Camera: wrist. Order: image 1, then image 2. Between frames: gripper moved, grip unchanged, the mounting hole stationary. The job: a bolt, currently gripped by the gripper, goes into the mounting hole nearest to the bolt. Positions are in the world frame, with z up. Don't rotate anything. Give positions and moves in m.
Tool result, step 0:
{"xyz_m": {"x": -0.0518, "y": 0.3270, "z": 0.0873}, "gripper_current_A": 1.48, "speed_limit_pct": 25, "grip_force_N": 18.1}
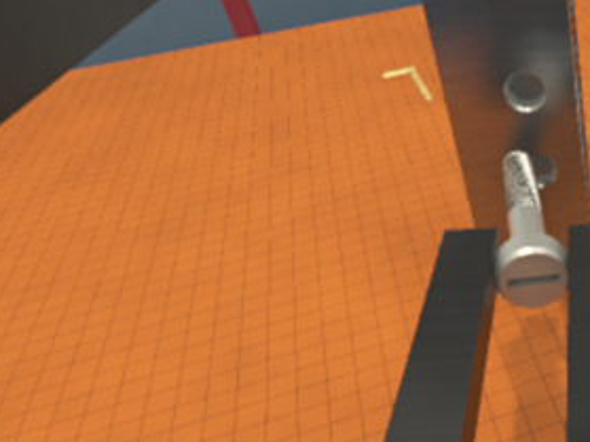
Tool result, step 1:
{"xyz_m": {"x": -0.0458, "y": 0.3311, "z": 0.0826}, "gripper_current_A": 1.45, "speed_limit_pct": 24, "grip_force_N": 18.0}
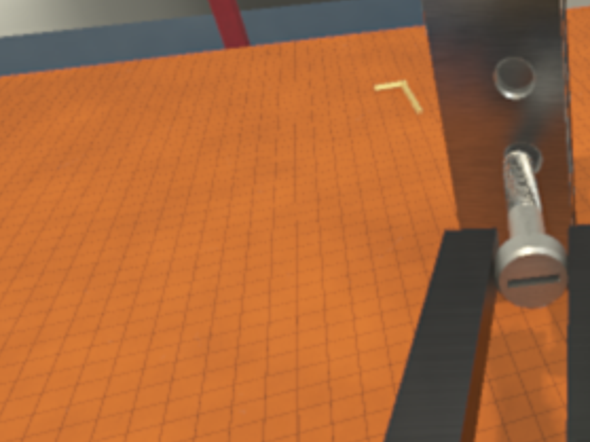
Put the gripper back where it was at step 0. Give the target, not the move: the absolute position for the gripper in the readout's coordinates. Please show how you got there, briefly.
Now at {"x": -0.0458, "y": 0.3311, "z": 0.0826}
Move by {"x": -0.0060, "y": -0.0041, "z": 0.0047}
x: -0.0458 - 0.0060 = -0.0518
y: 0.3311 - 0.0041 = 0.3270
z: 0.0826 + 0.0047 = 0.0873
Answer: {"x": -0.0518, "y": 0.3270, "z": 0.0873}

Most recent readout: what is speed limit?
24%
